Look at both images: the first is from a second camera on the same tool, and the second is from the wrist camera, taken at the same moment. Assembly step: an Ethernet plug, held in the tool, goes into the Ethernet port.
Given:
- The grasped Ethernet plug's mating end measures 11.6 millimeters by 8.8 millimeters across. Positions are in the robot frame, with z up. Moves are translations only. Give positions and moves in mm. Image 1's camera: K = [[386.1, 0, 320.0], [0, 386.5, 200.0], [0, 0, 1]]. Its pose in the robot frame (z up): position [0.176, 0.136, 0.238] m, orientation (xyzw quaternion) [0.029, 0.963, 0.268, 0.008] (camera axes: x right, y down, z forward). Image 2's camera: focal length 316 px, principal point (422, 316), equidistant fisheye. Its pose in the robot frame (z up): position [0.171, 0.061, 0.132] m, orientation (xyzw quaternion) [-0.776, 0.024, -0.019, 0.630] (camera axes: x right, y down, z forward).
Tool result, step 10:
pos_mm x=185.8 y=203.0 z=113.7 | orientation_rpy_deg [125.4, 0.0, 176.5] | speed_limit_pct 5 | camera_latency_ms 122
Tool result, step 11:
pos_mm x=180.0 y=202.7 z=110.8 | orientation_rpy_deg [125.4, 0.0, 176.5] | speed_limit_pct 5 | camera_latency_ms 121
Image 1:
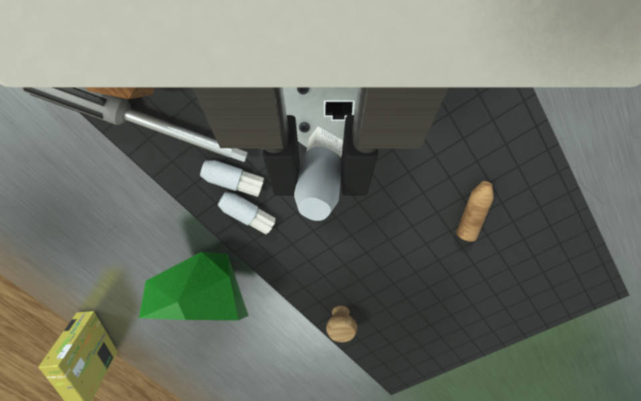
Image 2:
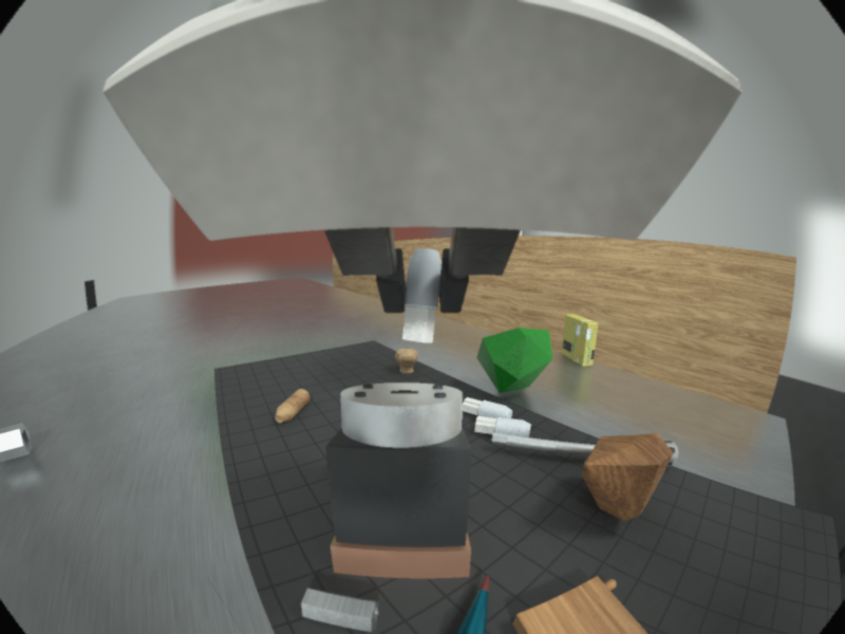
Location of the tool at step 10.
x=185.8 y=203.0 z=113.7

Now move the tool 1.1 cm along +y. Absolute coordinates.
x=180.0 y=213.7 z=110.8

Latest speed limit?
5%
